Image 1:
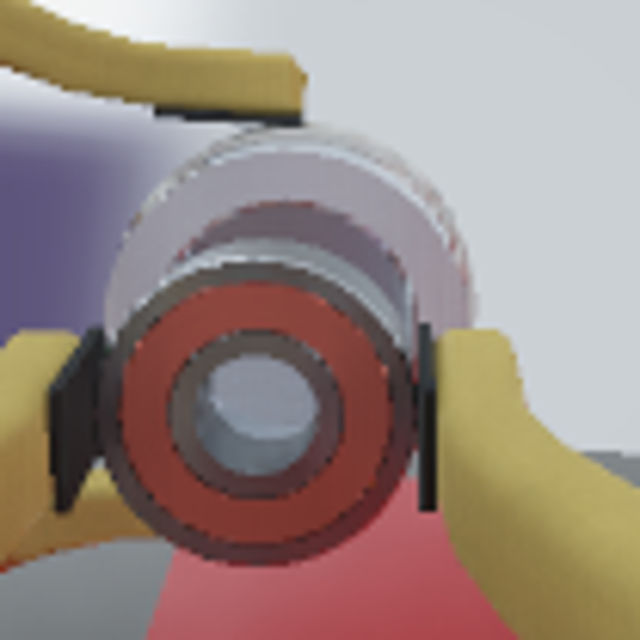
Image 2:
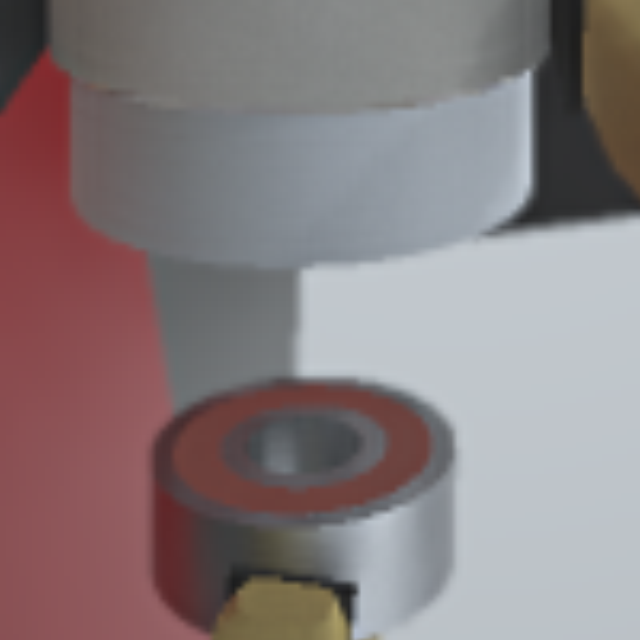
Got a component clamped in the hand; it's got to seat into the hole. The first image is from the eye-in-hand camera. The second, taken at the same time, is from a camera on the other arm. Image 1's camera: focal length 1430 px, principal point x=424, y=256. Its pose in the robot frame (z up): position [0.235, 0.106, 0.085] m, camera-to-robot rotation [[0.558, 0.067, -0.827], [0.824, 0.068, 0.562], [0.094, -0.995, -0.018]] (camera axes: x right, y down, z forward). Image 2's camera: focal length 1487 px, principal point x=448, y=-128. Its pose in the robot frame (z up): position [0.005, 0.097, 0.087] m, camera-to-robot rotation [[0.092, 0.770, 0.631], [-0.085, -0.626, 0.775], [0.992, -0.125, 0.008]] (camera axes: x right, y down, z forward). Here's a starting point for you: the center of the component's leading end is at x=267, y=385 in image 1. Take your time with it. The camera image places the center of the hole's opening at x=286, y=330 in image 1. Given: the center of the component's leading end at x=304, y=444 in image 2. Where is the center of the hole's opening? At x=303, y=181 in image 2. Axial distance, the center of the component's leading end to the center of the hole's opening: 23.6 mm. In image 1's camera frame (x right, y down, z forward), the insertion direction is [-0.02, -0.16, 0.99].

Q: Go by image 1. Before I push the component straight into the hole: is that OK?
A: Yes. It's lined up and straight, so guide it straight in.
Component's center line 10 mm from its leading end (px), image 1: x=256, y=414
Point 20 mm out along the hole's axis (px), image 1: x=270, y=376
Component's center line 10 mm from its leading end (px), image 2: x=305, y=552
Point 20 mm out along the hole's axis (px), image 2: x=303, y=405
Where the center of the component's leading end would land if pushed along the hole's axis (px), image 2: x=304, y=181
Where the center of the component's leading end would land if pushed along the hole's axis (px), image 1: x=287, y=330
